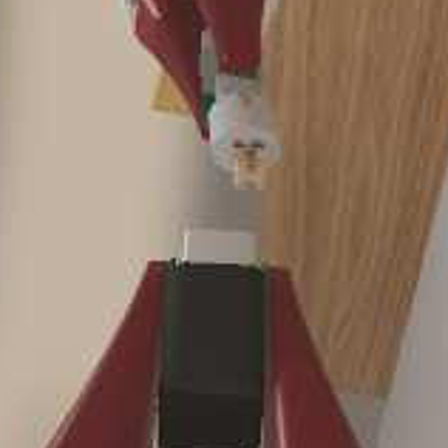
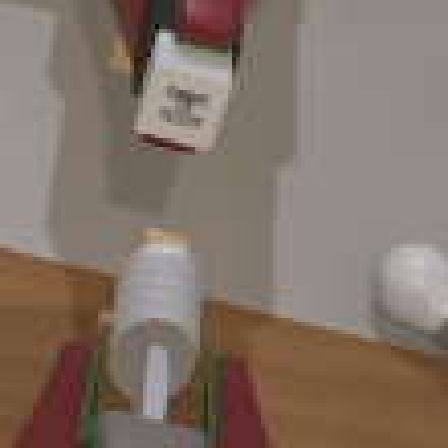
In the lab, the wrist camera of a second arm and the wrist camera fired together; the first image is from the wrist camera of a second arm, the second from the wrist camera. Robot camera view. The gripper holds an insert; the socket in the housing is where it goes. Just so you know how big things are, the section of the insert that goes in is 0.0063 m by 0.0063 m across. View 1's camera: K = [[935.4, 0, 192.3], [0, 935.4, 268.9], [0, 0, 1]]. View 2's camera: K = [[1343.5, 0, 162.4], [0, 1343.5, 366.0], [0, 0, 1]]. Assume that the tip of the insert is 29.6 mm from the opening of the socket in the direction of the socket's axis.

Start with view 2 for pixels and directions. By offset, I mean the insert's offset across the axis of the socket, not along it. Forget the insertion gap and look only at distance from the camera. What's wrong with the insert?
Too far from the camera.

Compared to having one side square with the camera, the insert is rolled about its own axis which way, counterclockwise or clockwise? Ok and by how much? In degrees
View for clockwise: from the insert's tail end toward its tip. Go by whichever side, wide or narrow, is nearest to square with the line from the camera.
Can't tell exactly from this view: somewhere between 34° clockwise and 6° clockwise. A closer look or another angle would help.

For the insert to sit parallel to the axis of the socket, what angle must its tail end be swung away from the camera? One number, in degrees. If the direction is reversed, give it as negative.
6

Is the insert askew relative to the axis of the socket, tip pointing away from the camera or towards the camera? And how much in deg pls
Away, 6°

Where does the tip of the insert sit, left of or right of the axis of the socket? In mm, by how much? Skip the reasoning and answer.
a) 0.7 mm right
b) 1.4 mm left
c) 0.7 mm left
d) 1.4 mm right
b

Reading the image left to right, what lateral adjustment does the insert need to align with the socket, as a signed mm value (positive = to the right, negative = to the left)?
+1.4 mm

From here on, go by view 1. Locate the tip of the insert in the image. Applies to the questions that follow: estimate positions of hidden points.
[250, 176]

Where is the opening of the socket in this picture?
[219, 258]

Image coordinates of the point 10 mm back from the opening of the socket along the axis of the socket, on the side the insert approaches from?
[220, 228]

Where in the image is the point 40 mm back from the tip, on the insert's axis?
[235, 87]

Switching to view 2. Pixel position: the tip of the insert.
[162, 250]

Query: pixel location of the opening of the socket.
[182, 108]

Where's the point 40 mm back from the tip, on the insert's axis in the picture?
[146, 424]

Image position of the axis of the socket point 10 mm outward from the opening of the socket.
[179, 144]

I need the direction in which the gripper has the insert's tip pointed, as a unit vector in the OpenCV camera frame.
[0.05, -0.61, 0.79]

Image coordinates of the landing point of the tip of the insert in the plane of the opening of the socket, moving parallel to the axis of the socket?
[171, 137]

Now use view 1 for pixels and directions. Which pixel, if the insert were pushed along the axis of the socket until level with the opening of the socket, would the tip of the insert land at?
[249, 259]

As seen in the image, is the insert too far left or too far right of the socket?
Too far right

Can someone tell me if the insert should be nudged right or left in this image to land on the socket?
It should be nudged left.
